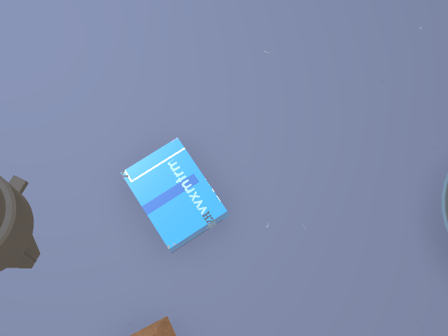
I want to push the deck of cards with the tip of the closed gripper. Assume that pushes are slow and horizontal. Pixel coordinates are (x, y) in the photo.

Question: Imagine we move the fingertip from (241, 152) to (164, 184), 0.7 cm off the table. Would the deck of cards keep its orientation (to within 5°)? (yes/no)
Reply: no

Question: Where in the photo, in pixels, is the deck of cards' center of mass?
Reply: (174, 194)

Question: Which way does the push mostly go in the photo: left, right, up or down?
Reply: left
